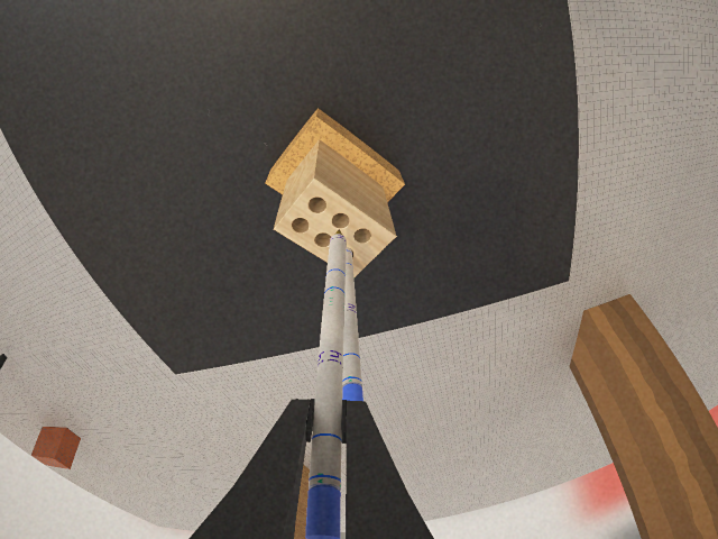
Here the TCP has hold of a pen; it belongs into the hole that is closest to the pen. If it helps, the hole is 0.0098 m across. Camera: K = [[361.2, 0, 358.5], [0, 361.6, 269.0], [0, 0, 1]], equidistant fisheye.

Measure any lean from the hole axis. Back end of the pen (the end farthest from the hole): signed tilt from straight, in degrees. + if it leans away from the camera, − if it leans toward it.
-3°

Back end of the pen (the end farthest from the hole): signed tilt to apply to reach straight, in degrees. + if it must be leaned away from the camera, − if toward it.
3°

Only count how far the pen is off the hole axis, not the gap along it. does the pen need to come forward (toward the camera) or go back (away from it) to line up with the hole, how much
back, 2.0 mm

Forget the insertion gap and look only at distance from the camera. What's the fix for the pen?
Move it away from the camera.

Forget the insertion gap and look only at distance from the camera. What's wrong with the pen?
Too close to the camera.

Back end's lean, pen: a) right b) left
b

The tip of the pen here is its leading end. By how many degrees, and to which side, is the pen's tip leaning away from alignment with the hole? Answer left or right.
3 degrees, right

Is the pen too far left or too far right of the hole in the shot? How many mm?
Left, 1.0 mm

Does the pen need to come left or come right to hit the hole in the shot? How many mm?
Right, 1.0 mm
